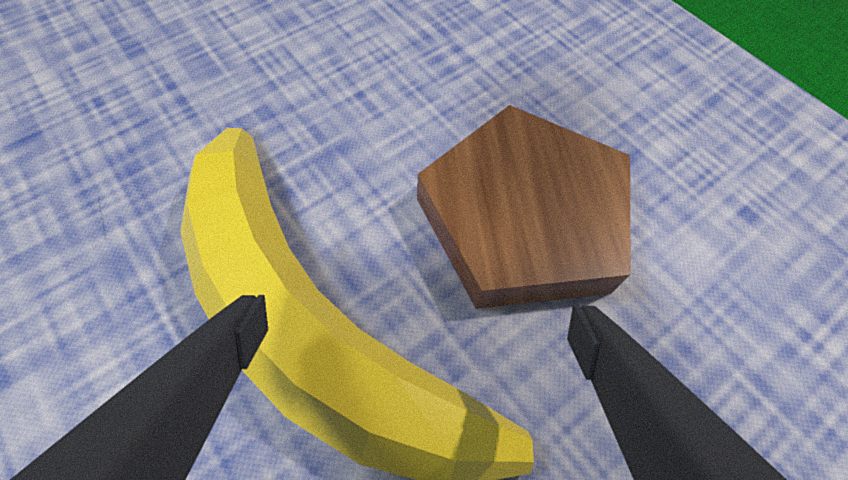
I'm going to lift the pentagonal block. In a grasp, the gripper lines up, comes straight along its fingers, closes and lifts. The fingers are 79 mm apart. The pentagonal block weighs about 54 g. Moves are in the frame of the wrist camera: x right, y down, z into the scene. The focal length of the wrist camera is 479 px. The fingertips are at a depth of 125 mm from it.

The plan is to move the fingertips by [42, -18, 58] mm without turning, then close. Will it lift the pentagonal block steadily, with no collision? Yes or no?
Yes

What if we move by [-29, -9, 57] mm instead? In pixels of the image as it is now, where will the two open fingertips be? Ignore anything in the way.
[240, 266] and [447, 273]
